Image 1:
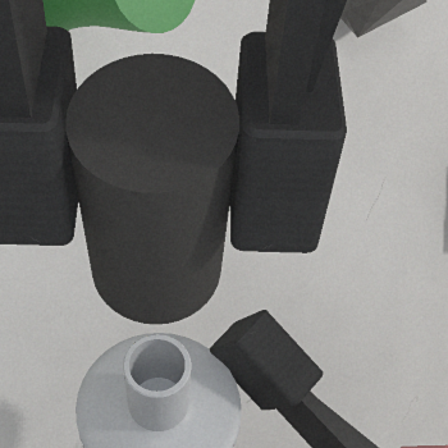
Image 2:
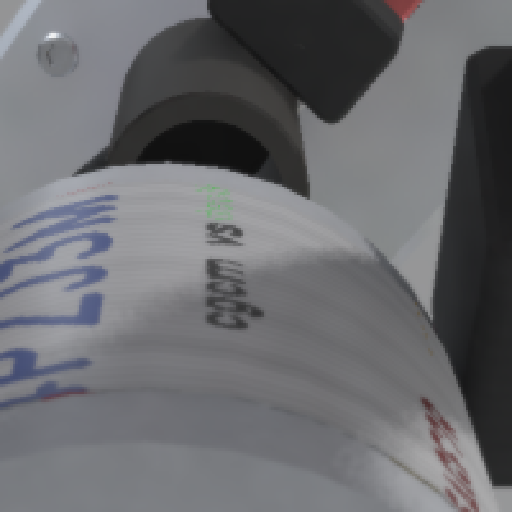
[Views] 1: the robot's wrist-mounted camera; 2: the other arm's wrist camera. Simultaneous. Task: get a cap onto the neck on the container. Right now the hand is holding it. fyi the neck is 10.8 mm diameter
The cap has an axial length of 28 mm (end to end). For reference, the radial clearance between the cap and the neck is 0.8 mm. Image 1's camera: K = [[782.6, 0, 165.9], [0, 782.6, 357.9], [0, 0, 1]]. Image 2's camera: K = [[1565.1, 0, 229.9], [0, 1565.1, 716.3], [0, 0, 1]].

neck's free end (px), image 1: (157, 364)
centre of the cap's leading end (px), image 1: (156, 267)
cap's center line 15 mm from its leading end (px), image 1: (154, 198)
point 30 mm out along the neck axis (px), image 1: (153, 272)
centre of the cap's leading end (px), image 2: (205, 202)
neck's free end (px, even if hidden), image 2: (175, 315)
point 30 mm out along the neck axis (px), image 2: (183, 177)
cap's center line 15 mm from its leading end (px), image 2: (207, 150)
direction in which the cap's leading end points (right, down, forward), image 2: [0.00, 0.57, -0.82]
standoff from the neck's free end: 27.5 mm
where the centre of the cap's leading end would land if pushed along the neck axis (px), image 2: (204, 334)
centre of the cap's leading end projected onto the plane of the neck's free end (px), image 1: (158, 352)
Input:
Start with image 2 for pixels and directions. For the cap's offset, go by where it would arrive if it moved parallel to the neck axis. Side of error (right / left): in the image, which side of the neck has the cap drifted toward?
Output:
Right
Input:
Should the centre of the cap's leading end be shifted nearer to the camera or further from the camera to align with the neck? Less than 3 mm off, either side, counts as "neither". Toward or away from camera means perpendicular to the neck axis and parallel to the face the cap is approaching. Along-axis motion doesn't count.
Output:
neither
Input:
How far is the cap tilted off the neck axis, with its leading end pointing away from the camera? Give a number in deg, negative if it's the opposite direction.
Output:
0
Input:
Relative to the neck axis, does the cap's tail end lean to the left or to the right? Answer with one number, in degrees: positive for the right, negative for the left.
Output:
0
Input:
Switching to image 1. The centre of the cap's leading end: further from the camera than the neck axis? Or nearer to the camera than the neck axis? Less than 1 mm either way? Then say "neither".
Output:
further
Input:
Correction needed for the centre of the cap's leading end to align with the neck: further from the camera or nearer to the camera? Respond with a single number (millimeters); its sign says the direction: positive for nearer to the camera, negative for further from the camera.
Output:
2.1
